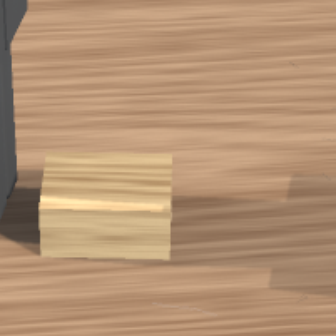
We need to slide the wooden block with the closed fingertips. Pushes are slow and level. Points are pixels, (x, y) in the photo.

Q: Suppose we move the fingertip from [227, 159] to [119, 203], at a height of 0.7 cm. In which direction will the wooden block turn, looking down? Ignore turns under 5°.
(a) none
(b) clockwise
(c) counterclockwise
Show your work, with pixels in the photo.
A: In the photo, it goes mostly left.
The center of mass is at [107, 204]. Projected to the push's height, it's at [107, 209].
The push's line passes through the center of mass.
Pushing left, through the center of mass, slides it with almost no turn.
Answer: a
